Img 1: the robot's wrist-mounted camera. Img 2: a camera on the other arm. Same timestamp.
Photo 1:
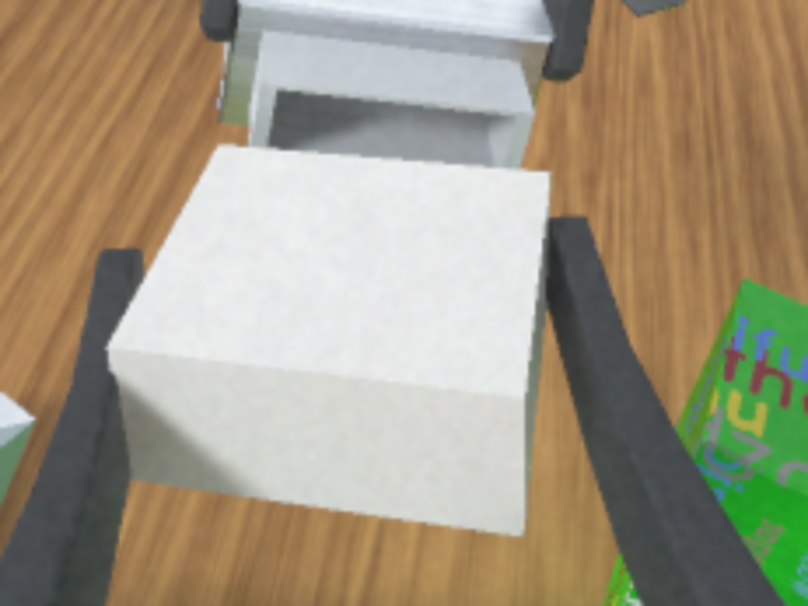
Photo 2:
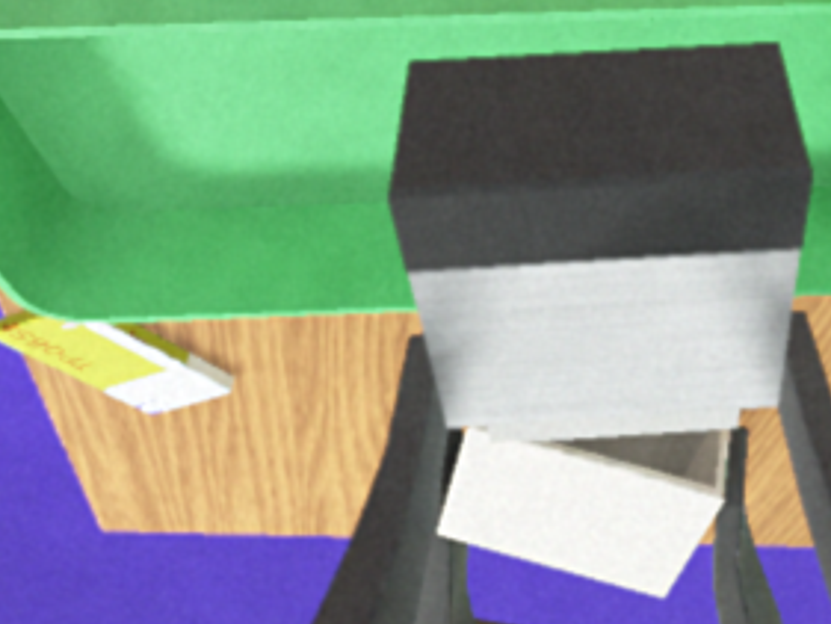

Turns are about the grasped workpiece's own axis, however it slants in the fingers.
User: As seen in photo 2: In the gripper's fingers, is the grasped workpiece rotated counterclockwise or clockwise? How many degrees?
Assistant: Counterclockwise, 0.3 degrees
